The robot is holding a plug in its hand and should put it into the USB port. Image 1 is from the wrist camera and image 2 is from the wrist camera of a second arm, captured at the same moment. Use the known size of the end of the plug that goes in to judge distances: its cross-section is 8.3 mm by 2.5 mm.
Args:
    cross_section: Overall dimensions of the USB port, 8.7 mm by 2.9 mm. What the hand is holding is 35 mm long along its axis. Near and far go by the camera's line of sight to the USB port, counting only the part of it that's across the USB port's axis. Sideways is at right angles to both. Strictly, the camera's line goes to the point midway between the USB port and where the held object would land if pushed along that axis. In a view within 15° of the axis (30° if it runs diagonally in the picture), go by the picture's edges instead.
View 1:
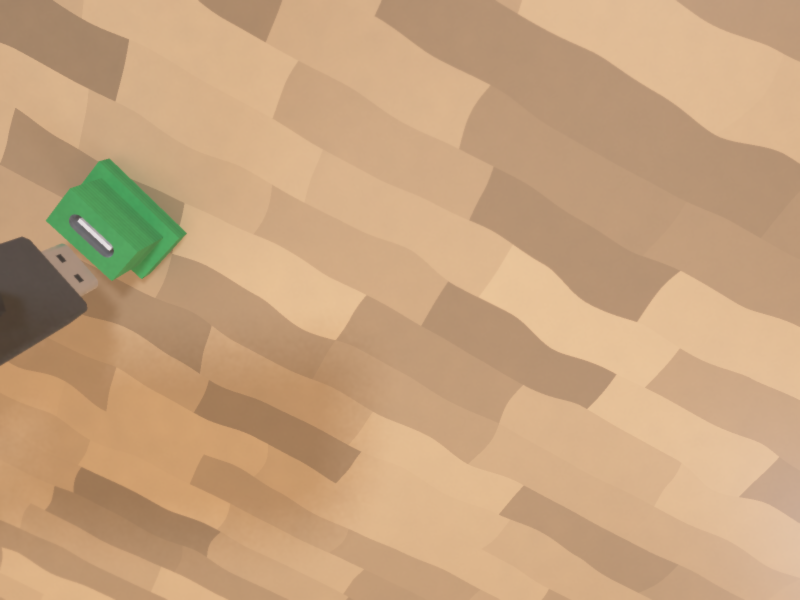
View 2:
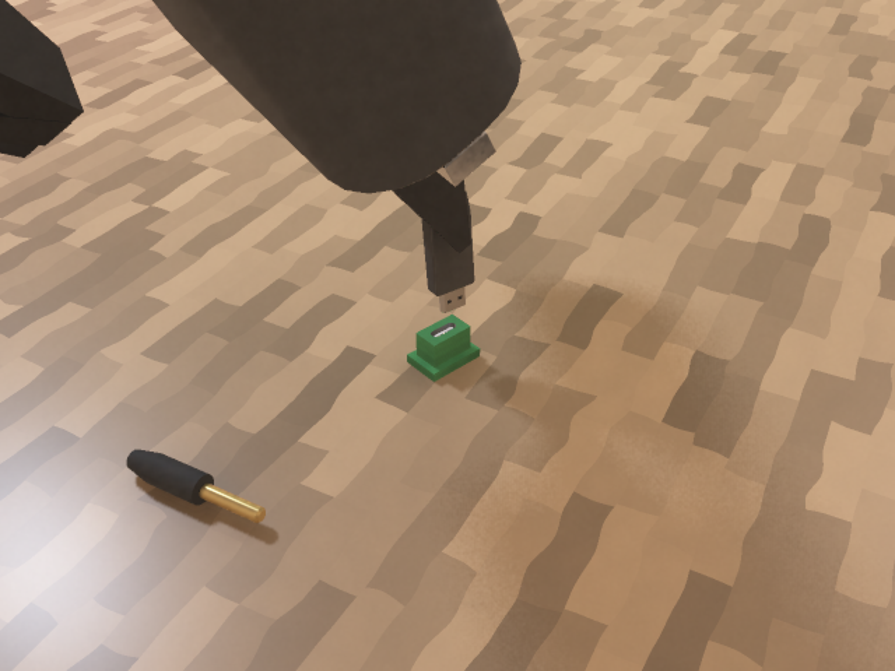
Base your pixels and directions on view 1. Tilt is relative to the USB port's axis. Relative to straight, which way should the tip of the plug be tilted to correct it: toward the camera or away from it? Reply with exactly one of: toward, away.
toward
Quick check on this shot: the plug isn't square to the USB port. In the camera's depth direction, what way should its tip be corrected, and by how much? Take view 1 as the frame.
Toward the camera, 5°
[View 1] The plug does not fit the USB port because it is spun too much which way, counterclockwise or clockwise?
clockwise
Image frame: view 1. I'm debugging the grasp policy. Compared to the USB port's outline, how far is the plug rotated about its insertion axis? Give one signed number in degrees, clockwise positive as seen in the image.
8°
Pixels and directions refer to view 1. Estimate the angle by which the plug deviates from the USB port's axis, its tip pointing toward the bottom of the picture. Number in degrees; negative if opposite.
2
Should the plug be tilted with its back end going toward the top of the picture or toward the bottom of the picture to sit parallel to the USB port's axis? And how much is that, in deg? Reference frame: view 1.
Down, 2°
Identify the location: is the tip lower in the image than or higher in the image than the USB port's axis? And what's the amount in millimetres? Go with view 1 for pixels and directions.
Lower, 3.2 mm
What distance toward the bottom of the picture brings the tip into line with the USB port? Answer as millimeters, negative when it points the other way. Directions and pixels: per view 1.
-3.2
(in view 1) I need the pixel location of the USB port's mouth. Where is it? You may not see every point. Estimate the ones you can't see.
(91, 236)
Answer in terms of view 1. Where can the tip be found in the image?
(78, 266)
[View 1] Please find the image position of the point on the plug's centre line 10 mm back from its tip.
(33, 287)
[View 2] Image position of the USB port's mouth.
(443, 329)
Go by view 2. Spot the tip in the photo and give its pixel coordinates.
(453, 307)
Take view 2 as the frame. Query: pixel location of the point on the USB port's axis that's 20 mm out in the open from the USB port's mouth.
(442, 271)
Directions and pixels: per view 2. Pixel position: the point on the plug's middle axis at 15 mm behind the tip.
(449, 261)
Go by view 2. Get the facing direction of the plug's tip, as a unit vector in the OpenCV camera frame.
[0.07, 0.84, 0.54]
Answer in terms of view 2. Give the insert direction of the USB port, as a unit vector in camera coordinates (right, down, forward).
[0.01, 0.80, 0.61]
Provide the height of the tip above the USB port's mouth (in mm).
6.5 mm
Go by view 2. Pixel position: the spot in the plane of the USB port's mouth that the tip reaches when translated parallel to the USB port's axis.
(453, 326)
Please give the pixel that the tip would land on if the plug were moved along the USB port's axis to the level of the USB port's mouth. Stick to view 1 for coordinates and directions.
(104, 252)
